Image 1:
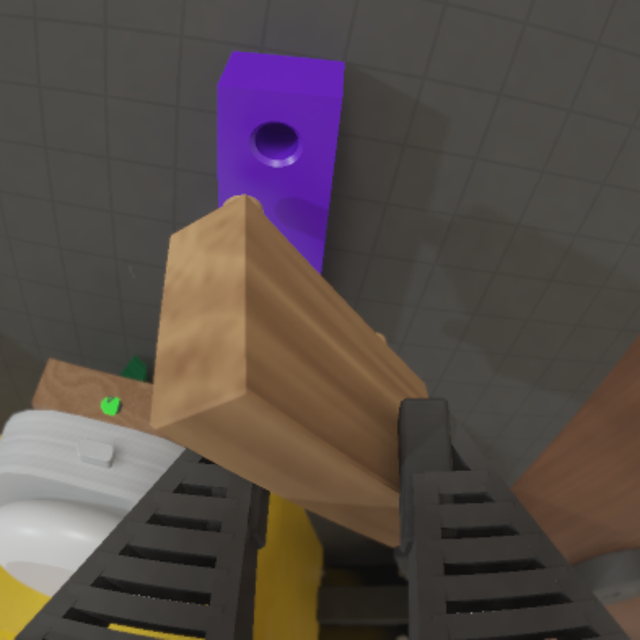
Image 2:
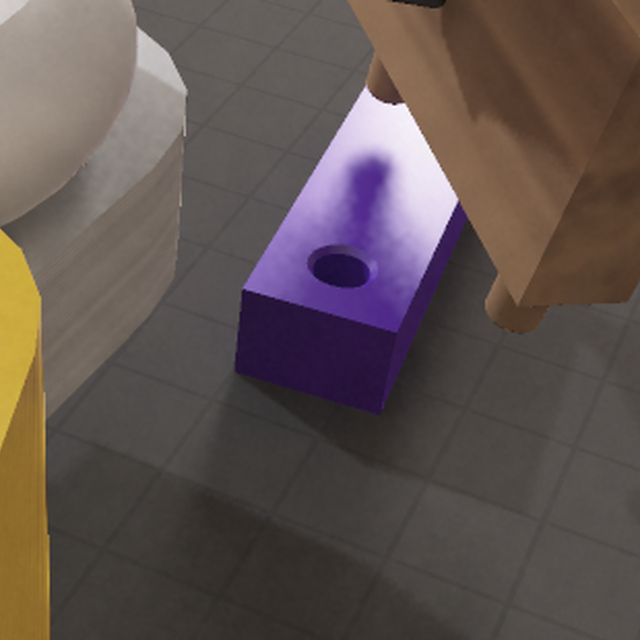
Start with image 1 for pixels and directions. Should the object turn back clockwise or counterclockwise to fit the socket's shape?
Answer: clockwise
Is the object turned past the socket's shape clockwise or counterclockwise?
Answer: counterclockwise
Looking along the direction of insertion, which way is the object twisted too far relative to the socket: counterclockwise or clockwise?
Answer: counterclockwise
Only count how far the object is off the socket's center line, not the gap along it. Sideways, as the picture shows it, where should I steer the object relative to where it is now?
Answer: Further left
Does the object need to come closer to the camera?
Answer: Yes.
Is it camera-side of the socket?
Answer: No.
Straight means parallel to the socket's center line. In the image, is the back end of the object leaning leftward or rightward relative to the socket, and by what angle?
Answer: Rightward, 8.2°
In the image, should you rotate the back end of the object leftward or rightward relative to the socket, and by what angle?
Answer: Leftward, 8.2°
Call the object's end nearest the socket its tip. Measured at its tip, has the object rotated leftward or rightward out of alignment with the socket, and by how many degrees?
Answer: Leftward, 8.2°
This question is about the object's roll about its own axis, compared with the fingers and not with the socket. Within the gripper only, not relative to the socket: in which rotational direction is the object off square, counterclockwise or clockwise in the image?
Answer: Counterclockwise
